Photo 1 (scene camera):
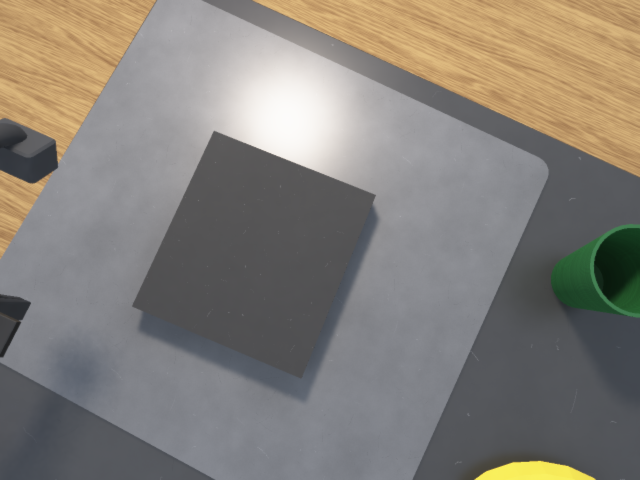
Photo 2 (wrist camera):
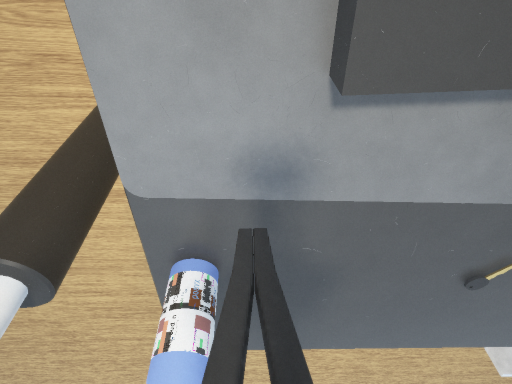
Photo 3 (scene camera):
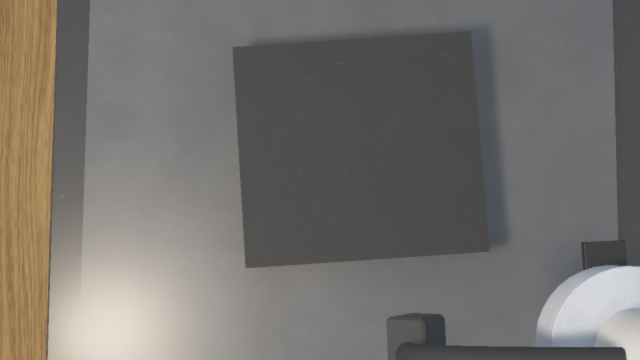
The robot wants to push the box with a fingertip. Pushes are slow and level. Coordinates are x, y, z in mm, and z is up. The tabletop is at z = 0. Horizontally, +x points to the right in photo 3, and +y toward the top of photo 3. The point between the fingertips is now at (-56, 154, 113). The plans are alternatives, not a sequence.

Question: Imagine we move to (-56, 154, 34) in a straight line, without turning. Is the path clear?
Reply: Yes.

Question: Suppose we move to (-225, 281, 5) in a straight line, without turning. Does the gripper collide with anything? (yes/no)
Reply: yes
